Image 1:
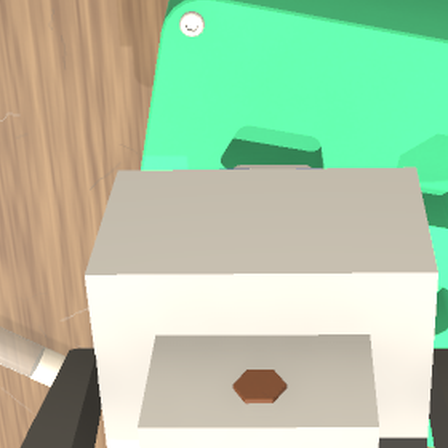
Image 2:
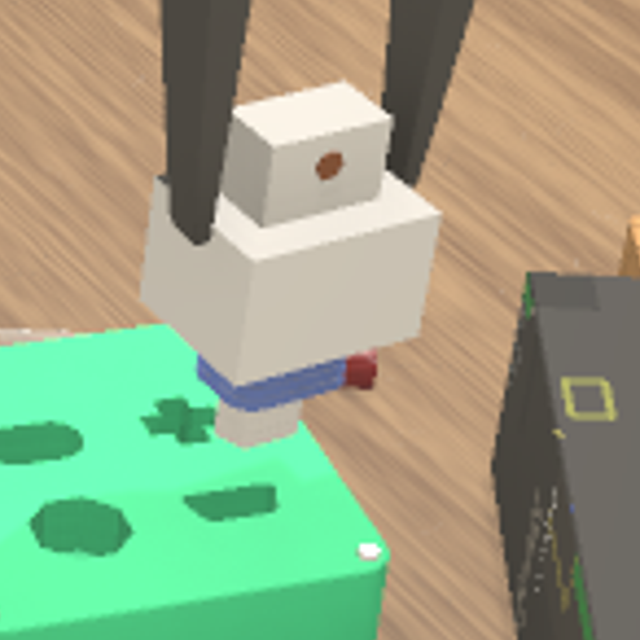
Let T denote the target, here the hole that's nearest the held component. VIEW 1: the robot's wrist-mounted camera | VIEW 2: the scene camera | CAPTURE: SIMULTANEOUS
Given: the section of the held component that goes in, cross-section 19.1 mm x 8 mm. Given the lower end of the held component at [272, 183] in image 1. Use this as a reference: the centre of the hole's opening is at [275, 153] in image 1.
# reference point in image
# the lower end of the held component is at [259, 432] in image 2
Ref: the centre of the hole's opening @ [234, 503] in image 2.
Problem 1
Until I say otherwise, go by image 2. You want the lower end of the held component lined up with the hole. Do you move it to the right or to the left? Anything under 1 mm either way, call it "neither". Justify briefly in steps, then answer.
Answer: Tip at [259, 432], hole at [234, 503]
Gap along the axis ≈ 21.2 mm
Pushed straight in, it lands at [249, 514]
Its miss has a component of 16.0 px to the right
Scale that way ≈ 4.7 px/mm
Offset = 16.0 / 4.7 = 3.4 mm
Answer: left

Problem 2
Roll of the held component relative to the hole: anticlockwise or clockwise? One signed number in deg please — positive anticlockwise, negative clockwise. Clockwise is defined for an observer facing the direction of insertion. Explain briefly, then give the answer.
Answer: Across its tip, its midline runs from [224, 442] to [294, 422]
Matched to the hole, that would run from [220, 437] to [298, 427]
So it's rolled about 12° anticlockwise
Answer: +12

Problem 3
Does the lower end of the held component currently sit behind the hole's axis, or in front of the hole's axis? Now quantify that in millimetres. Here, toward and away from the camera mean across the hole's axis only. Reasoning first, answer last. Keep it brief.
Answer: Image 2: tip at [259, 432], hole at [234, 503]
Image 1: tip at [272, 183], hole at [275, 153]
Let g be the gap along the axis, d the offset away from image 2's camera, and s the offset to the right in image 2
s ≈ 3.4 mm
In image 2 it looks 15.2 mm out along the axis: 0.81 g + 0.59 d = 15.2
In image 1 it looks -0.7 mm across the axis (right is positive): -0.62 d - 0.79 s = -0.7
Solving: g = 21.1 mm, d = -3.2 mm
Answer: in front, 3.2 mm

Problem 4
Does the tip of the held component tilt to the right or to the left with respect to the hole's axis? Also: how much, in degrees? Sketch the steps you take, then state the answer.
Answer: Tip at [259, 432]
50 mm back along its center line: [292, 226]
If it were straight, that would be at [286, 227]
The difference has a component of 5.5 px to the right
At about 5.05 px/mm, that's 5.5 / 5.05 = 1.1 mm
Its back end leans asin(1.1 / 50) = 1° that way, so its tip points to the left
Answer: left, 1 degree

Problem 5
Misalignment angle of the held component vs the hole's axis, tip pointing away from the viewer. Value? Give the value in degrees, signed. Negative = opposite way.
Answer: -1

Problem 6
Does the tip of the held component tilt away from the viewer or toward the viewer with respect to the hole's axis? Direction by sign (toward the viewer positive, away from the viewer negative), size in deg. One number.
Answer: +1
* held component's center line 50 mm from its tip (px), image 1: [265, 350]
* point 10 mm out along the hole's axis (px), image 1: [276, 177]
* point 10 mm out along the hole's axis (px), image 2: [239, 465]
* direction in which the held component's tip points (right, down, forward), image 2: [-0.06, 0.78, 0.62]
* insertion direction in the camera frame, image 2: [-0.03, 0.77, 0.63]
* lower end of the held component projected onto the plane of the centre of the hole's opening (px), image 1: [272, 133]
